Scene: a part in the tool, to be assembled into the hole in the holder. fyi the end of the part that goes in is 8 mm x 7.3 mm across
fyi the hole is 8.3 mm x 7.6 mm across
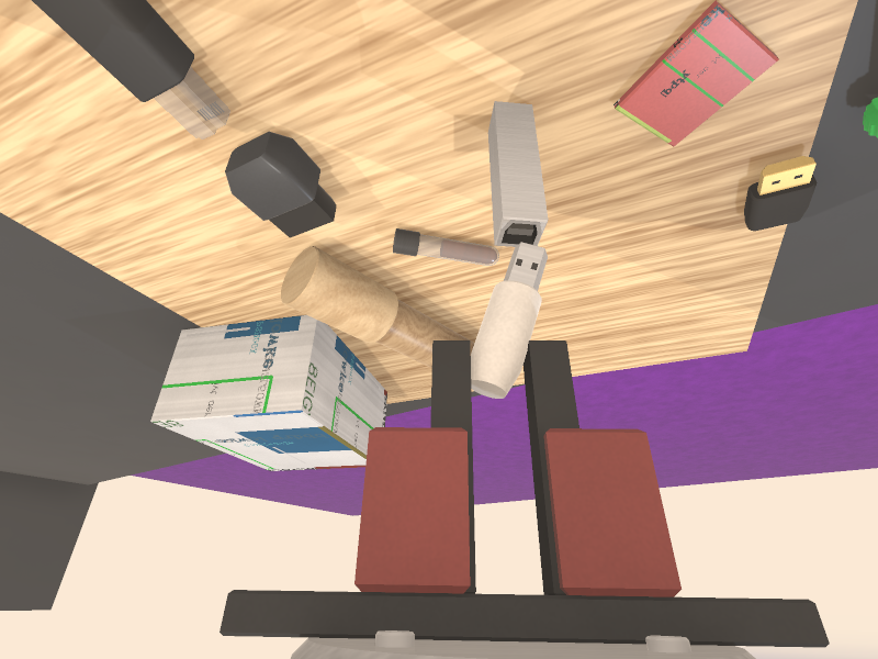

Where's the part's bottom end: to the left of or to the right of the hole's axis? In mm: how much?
right, 2 mm
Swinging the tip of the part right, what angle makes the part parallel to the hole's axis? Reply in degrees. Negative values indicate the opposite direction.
-19
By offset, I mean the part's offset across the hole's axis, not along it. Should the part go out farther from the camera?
Yes
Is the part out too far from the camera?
No
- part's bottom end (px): [530, 253]
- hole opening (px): [520, 234]
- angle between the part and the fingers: 20°
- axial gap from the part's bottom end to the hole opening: 9 mm
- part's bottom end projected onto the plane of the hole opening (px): [527, 224]
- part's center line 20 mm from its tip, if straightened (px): [538, 326]
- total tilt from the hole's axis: 19°
